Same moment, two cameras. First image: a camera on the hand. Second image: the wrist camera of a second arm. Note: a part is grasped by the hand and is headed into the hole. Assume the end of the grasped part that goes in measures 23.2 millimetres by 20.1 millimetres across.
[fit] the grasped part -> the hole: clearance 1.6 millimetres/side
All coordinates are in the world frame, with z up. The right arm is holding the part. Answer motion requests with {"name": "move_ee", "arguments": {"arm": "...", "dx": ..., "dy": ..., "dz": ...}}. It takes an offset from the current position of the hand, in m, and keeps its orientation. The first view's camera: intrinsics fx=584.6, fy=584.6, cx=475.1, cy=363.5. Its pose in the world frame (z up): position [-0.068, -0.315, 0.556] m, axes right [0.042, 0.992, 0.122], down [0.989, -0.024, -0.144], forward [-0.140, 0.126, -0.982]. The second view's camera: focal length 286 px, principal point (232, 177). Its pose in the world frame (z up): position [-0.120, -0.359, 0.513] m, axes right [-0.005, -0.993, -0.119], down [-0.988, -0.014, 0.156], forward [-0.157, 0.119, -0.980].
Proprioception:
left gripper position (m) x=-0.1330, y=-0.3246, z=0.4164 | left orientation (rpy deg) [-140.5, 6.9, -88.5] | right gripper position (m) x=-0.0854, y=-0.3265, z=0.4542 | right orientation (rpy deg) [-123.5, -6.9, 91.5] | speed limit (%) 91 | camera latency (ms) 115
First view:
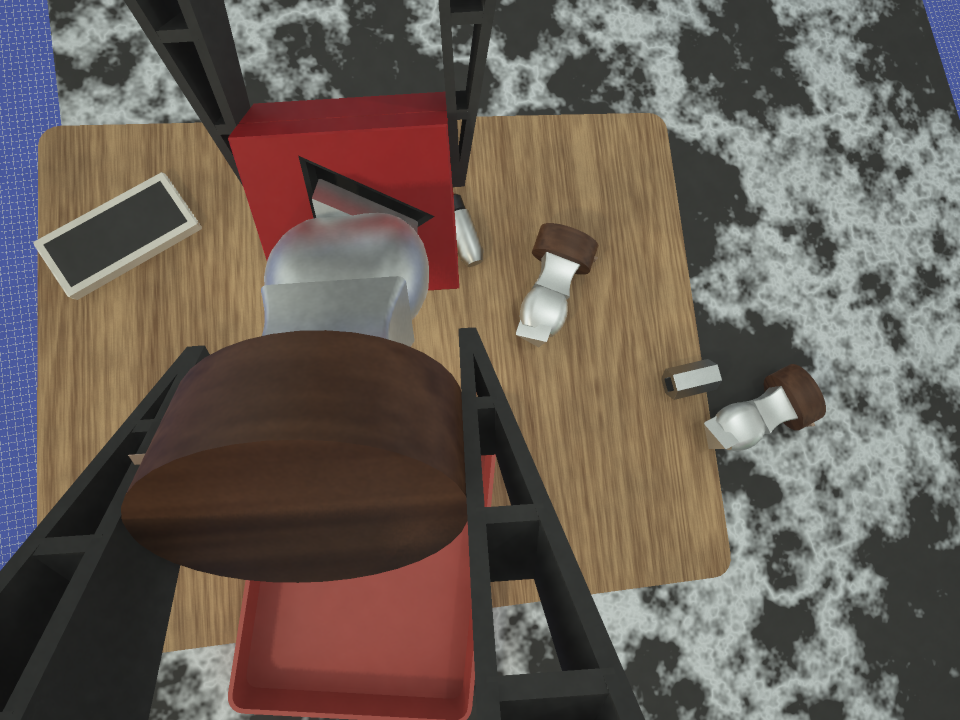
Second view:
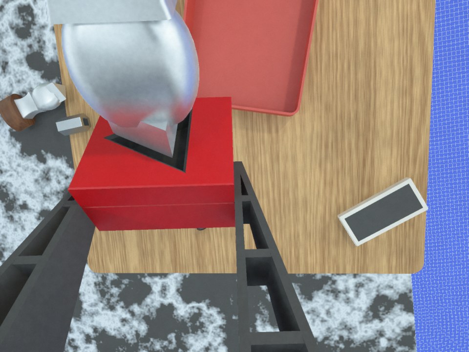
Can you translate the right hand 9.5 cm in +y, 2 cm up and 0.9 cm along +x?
{"name": "move_ee", "arguments": {"arm": "right", "dx": 0.0090, "dy": 0.0950, "dz": 0.0200}}
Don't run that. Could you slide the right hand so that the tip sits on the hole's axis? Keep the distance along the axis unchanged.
{"name": "move_ee", "arguments": {"arm": "right", "dx": 0.0000, "dy": -0.0012, "dz": -0.0001}}
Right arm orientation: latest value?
[-123.5, -6.9, 91.5]
